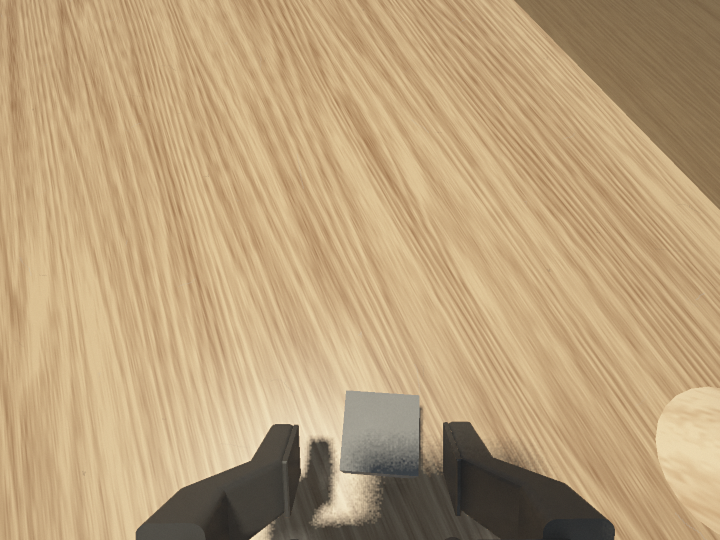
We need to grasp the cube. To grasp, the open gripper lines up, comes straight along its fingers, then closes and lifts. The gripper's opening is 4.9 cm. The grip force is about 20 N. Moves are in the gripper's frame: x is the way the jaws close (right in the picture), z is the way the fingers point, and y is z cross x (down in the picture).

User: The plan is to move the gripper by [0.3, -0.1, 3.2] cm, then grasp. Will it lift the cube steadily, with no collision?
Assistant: Yes

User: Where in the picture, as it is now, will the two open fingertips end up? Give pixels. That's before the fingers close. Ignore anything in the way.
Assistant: [318, 403] and [436, 401]

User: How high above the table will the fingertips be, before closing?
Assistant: 2.3 cm

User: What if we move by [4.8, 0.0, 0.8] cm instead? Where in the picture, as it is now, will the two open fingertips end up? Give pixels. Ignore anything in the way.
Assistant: [435, 434] and [571, 432]

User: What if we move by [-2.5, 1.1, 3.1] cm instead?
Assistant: [253, 433] and [370, 432]

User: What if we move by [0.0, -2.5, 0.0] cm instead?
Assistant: [296, 378] and [443, 376]
